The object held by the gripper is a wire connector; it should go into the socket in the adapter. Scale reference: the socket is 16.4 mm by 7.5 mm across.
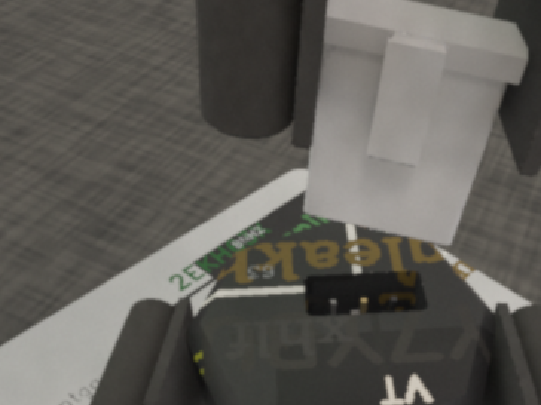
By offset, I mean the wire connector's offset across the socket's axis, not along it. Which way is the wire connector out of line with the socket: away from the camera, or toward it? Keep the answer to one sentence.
It is out of line toward the camera.

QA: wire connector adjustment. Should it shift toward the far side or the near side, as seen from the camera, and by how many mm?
Far side, 5.2 mm

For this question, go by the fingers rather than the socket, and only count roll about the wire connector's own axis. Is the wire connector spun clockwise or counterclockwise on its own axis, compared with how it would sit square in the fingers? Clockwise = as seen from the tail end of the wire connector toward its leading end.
clockwise

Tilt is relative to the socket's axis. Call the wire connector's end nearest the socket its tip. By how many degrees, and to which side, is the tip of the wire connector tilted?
5.9° to the left

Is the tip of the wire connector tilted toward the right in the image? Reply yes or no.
no

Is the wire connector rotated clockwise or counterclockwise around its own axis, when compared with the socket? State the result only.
clockwise

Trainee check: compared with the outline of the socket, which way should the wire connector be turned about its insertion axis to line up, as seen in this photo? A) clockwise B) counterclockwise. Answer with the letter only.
B

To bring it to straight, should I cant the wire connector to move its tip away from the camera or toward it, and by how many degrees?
Tip away from the camera, 4.1°
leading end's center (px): (380, 213)
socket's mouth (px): (364, 292)
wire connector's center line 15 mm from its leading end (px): (412, 73)
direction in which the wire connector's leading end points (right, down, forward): [-0.13, 0.65, 0.75]
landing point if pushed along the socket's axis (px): (369, 322)
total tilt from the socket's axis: 7.2 deg
